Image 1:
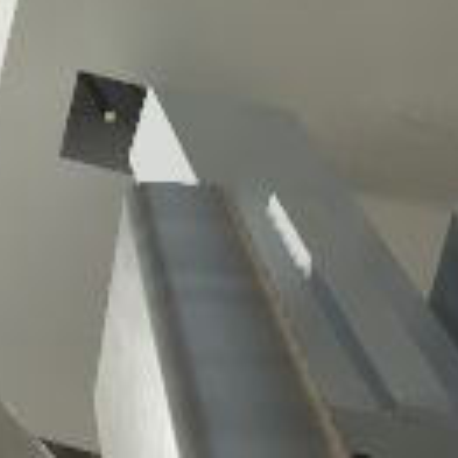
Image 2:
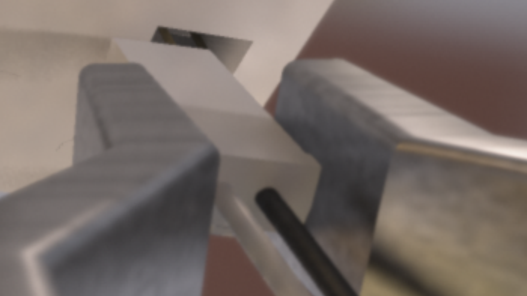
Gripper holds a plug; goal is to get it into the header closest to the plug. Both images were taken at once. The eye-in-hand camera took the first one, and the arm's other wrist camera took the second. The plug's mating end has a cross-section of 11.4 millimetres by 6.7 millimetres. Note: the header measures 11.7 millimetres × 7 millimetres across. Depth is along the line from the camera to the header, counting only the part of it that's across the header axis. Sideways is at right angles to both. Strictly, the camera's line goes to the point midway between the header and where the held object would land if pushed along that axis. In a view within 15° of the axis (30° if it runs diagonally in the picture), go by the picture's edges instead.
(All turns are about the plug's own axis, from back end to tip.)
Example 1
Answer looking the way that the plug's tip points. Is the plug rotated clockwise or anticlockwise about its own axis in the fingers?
clockwise
